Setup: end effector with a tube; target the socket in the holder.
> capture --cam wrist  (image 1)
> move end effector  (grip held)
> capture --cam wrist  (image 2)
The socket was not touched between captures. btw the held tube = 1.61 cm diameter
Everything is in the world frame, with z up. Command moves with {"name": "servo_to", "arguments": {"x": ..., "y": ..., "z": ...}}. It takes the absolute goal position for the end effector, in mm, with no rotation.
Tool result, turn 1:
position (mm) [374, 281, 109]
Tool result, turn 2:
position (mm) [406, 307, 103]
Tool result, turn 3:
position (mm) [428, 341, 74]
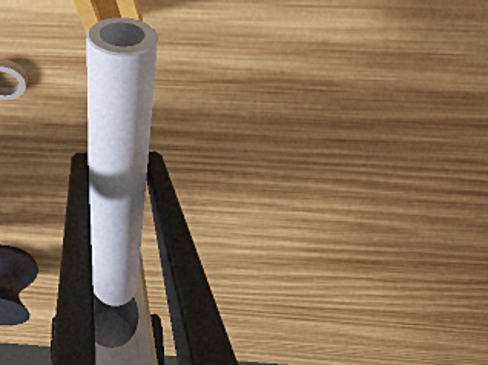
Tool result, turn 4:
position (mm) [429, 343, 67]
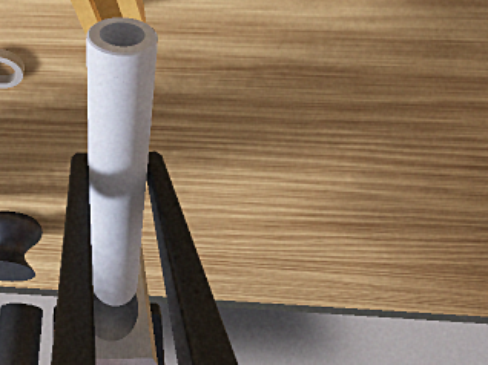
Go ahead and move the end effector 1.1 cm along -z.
{"name": "servo_to", "arguments": {"x": 429, "y": 343, "z": 56}}
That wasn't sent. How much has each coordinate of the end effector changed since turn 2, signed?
[23, 36, -36]
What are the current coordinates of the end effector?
[429, 343, 67]
